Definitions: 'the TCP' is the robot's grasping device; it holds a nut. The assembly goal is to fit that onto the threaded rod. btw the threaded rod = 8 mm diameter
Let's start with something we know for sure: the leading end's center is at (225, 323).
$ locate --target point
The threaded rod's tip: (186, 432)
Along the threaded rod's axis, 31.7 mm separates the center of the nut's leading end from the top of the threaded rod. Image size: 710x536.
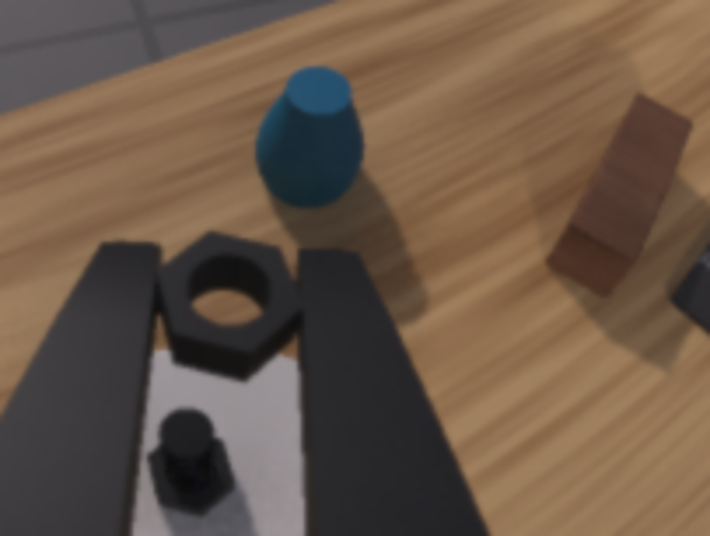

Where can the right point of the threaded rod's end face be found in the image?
(214, 431)

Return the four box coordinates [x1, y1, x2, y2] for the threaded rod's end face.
[158, 407, 214, 458]

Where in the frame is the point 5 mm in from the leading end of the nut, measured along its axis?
(228, 298)

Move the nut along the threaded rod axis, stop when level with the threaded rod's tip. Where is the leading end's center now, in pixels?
(221, 417)

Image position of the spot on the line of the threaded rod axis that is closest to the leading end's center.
(177, 343)

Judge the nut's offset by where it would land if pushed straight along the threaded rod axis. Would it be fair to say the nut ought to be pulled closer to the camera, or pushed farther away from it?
pulled

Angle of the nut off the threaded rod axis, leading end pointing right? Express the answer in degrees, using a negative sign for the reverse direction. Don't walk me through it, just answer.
-3

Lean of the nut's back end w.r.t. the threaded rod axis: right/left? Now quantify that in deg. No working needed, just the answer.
right, 3°

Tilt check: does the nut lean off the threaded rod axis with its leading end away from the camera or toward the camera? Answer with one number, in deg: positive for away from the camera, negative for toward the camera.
-5
